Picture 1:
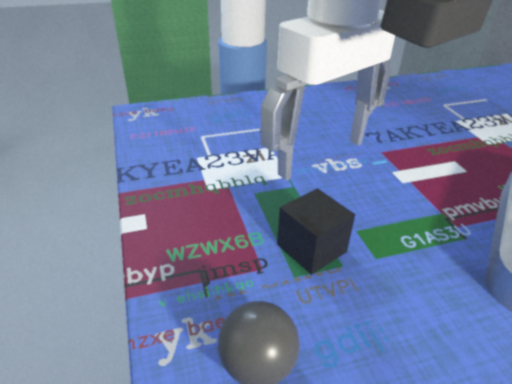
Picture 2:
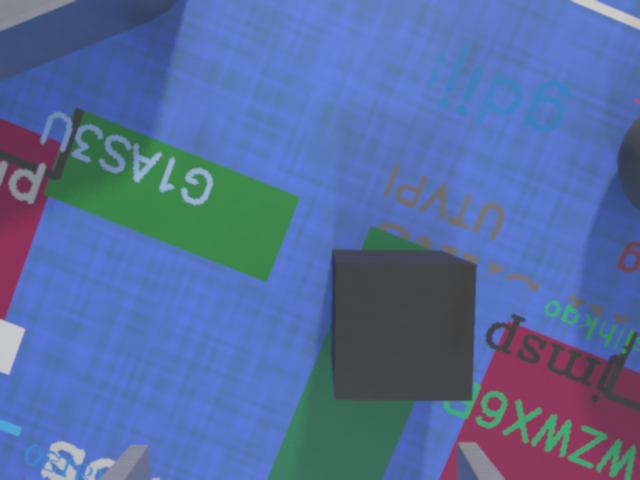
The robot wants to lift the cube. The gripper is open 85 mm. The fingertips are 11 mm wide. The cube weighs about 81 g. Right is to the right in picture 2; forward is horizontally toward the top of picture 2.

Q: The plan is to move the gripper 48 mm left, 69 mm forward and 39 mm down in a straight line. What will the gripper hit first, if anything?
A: The cube
